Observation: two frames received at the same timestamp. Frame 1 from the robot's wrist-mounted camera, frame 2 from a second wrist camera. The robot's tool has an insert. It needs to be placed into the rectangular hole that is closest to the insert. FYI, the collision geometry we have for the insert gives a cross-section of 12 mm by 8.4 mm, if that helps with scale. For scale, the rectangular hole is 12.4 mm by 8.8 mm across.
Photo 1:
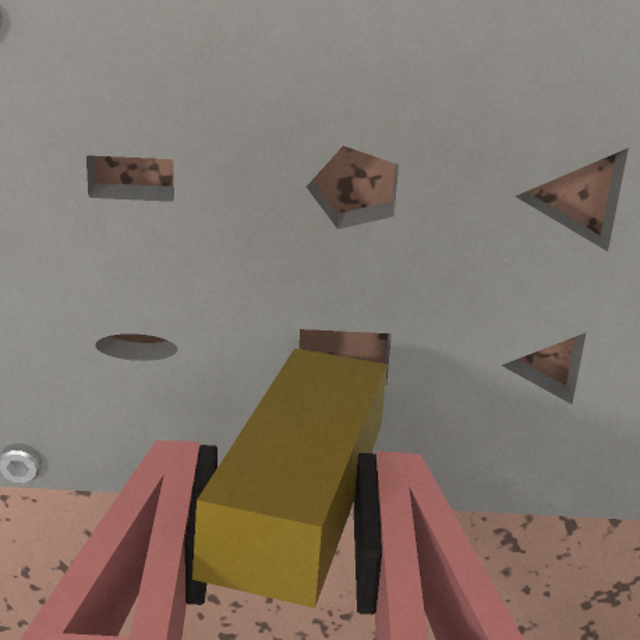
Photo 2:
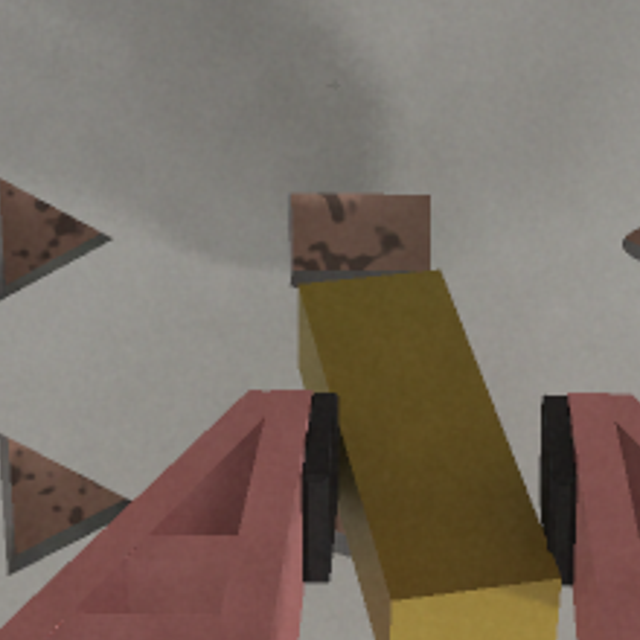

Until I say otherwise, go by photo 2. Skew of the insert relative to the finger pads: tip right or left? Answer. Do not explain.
Left
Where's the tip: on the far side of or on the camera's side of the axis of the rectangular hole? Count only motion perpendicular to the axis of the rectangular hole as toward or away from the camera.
Far side
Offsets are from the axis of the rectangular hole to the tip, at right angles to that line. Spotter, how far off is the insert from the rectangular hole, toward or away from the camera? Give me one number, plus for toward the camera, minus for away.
-2.9 mm
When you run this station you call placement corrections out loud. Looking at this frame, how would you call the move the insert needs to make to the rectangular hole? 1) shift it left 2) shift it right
1
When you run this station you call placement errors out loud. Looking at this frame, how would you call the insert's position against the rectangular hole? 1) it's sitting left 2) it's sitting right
2
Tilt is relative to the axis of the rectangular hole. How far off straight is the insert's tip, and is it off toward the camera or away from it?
13°, toward the camera
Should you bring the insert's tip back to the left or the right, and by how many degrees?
The right, 15°
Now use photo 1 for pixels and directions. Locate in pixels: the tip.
(337, 386)
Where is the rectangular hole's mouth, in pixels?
(343, 357)
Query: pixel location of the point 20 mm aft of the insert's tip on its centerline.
(300, 463)
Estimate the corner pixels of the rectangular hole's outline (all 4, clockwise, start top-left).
(299, 329), (391, 333), (386, 385), (297, 381)
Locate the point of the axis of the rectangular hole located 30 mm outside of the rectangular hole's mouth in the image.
(348, 526)
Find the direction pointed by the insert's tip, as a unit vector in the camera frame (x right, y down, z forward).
[0.26, -0.19, 0.95]
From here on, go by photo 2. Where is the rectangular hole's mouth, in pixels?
(359, 241)
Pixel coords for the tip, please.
(368, 317)
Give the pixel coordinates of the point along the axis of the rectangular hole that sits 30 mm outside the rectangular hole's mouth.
(343, 386)
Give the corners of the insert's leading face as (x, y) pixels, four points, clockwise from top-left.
(297, 284), (440, 269), (437, 349), (297, 365)
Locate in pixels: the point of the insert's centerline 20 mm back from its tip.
(420, 472)
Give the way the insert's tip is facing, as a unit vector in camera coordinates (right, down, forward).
[-0.22, -0.56, 0.80]
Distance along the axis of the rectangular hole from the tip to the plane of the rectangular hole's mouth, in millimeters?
9.9 mm
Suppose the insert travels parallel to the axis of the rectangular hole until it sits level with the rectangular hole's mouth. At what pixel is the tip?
(372, 273)
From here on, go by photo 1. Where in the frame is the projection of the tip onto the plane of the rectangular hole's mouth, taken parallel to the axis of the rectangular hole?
(336, 339)
